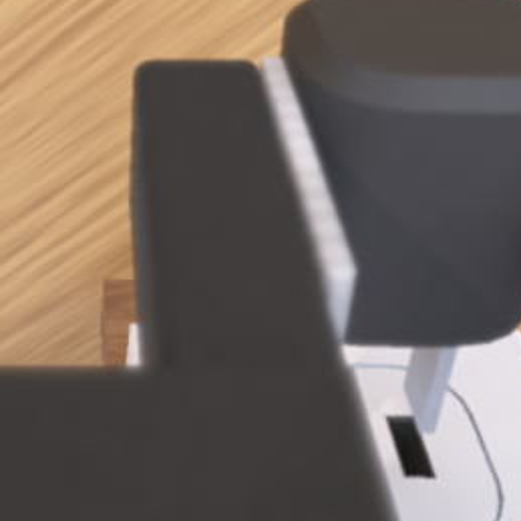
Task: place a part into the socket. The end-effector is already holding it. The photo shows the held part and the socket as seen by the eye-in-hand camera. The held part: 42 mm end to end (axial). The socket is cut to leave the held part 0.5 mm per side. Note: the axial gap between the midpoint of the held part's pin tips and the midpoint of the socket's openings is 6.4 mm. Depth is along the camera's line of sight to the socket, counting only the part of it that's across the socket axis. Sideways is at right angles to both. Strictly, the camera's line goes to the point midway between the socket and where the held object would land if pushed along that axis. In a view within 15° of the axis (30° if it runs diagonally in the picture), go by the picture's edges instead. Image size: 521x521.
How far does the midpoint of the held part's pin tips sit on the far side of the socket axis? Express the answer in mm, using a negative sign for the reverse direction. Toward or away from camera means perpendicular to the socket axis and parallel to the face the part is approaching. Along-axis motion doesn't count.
-1.3
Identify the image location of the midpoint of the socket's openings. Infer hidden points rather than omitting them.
[349, 445]
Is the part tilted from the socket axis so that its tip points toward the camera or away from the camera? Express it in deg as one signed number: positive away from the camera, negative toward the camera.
-2.5
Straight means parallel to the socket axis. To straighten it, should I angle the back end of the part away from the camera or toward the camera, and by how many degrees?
Toward the camera, 2.5 degrees
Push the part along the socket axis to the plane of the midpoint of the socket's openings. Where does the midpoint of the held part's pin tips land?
[342, 452]
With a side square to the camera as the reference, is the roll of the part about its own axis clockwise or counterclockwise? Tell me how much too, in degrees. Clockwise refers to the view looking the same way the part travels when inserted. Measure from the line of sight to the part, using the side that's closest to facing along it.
20.7 degrees counterclockwise
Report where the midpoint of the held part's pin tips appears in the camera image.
[354, 411]
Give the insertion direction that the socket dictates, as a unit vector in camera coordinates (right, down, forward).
[-0.04, 0.81, 0.59]
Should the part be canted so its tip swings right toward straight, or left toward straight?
Left
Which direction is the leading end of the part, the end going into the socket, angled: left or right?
right
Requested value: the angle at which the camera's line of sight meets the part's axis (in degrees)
46.3
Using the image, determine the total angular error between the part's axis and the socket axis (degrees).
3.8
